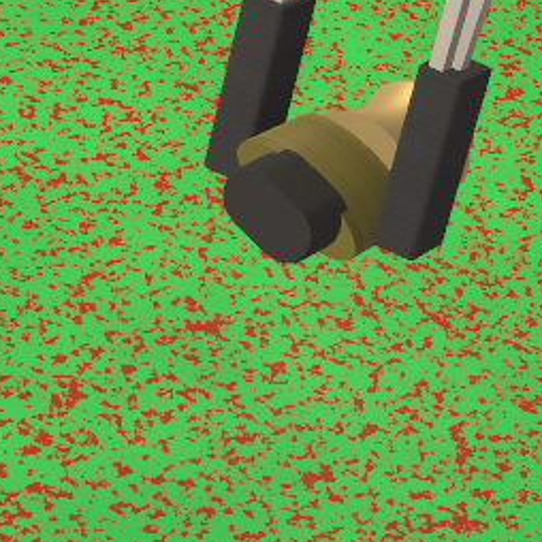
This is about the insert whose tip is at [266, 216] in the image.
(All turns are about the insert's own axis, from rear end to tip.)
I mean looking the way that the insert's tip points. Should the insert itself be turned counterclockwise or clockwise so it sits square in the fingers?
clockwise
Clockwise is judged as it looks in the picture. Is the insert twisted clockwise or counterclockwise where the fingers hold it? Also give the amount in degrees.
clockwise, 22.0°
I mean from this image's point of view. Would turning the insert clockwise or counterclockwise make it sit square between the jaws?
counterclockwise
